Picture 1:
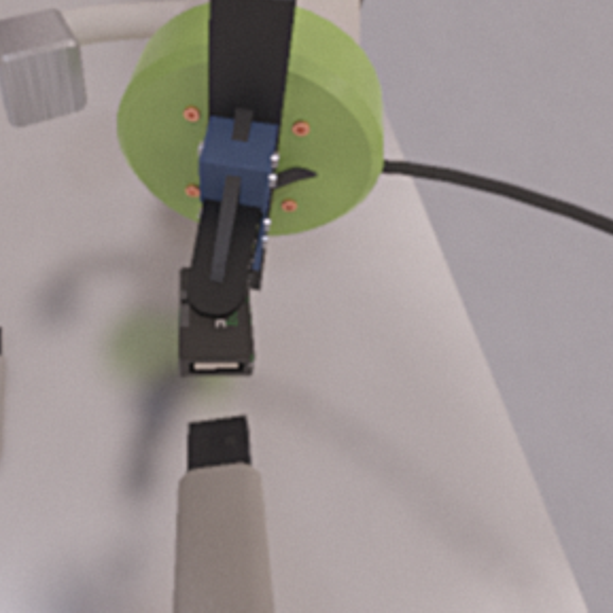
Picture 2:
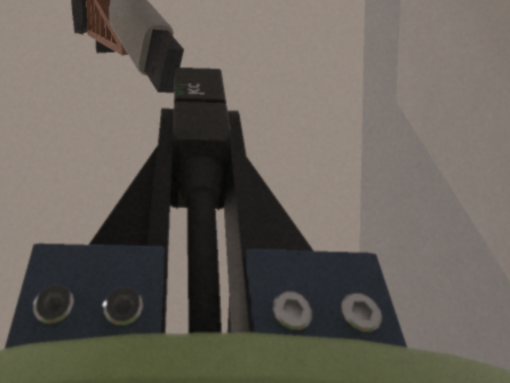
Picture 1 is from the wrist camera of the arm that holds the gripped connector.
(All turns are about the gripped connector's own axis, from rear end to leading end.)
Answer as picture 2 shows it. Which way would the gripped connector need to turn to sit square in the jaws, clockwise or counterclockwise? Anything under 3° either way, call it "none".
counterclockwise
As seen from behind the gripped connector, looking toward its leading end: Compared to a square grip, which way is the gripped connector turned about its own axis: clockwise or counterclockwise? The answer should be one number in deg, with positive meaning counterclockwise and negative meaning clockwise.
11
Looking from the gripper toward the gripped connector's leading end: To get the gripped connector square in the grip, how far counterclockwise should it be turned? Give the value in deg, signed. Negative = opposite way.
-11
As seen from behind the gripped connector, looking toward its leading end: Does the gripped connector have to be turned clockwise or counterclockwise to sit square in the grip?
clockwise
